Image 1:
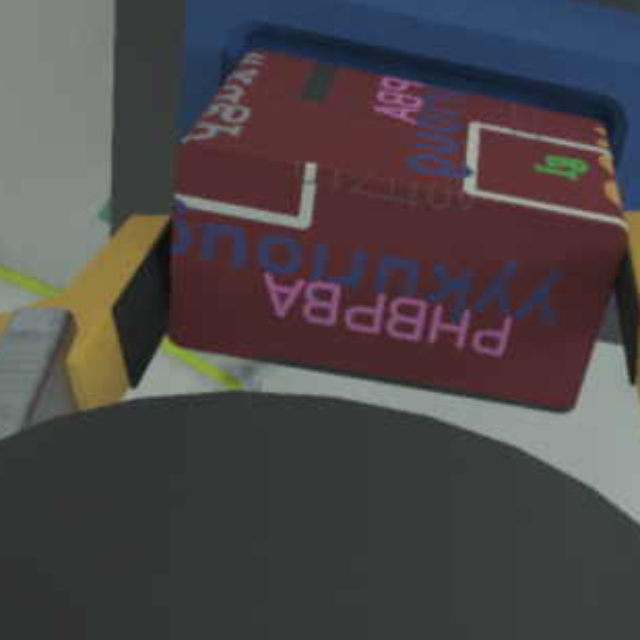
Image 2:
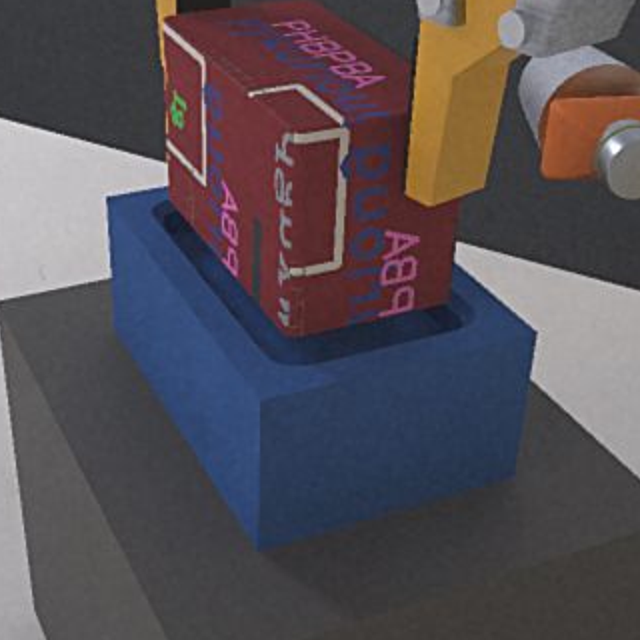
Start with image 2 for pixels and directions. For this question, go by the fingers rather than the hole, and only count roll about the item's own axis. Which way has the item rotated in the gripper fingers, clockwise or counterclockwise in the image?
Clockwise
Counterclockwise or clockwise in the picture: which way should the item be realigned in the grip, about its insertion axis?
counterclockwise
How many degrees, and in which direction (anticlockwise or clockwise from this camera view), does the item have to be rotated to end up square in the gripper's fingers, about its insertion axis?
13°, anticlockwise
